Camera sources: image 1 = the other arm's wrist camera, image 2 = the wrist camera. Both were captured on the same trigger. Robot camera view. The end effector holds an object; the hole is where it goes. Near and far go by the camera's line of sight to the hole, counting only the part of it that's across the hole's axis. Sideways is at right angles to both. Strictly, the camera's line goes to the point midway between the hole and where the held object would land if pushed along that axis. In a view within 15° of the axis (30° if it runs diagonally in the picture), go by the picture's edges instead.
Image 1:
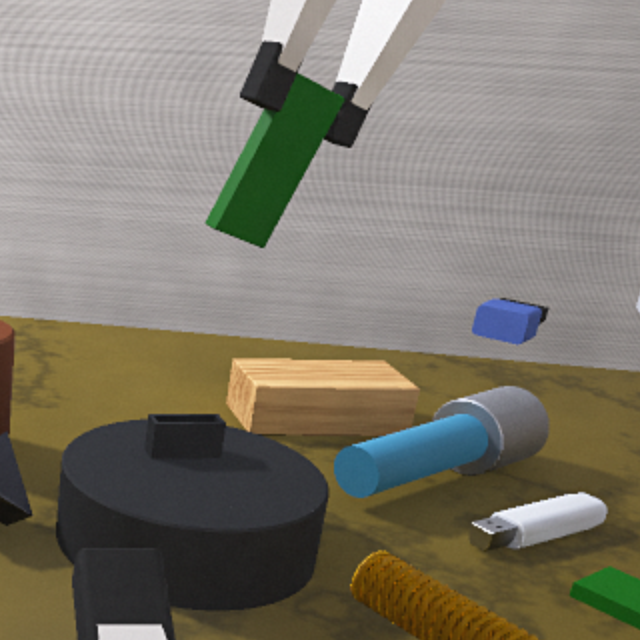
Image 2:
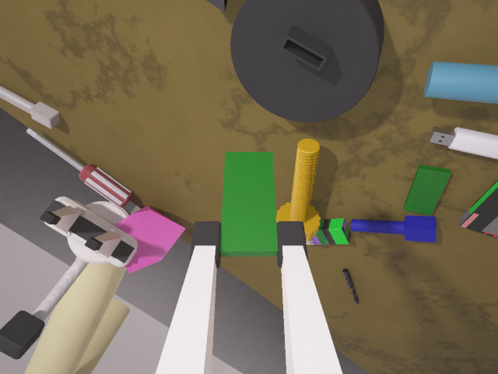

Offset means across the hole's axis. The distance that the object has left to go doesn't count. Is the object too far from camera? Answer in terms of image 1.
No

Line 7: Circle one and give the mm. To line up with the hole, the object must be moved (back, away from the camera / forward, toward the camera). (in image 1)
Back, away from the camera, 16.1 mm

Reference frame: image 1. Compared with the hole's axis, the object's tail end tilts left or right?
Right

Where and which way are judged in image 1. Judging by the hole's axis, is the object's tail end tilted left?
No

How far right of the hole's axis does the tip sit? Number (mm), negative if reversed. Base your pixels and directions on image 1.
6.5

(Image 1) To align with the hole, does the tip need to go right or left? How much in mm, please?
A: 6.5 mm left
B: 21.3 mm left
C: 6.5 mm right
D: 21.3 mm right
A

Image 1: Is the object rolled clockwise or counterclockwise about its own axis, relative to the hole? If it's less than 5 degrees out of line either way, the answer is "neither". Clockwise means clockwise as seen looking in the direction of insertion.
Counterclockwise

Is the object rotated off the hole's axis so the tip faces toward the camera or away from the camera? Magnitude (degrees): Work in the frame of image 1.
8 degrees toward
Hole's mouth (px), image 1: (187, 418)
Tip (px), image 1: (234, 236)
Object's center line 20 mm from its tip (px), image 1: (270, 169)
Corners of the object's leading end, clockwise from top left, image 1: (204, 223), (253, 243), (263, 248), (214, 229)
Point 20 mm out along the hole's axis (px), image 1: (194, 359)
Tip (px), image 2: (248, 155)
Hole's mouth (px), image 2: (303, 53)
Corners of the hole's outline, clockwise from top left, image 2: (287, 38), (323, 59), (318, 68), (283, 48)
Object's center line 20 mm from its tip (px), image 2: (248, 195)
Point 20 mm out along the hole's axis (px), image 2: (292, 73)
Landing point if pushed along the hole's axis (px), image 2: (289, 81)
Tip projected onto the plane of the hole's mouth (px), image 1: (205, 440)
